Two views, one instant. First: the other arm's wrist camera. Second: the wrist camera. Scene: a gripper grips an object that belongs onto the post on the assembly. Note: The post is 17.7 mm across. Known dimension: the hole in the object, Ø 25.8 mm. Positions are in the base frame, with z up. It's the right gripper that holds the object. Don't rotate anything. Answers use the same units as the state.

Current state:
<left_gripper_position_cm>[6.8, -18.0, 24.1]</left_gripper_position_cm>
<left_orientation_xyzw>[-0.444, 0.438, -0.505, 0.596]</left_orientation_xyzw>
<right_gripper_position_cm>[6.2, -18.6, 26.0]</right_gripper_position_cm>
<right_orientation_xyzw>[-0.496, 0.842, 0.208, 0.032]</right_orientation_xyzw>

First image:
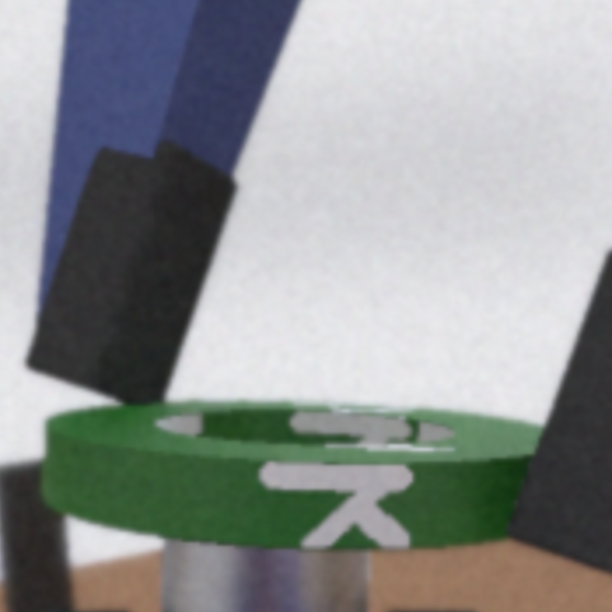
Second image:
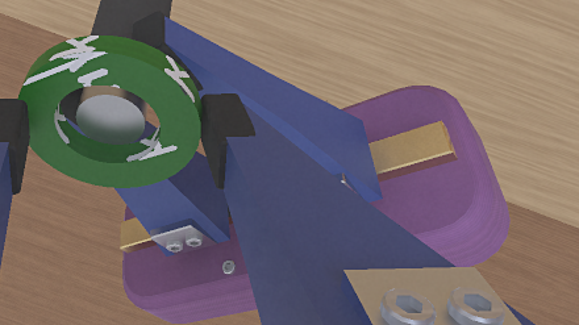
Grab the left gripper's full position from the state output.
[6.8, -18.0, 24.1]
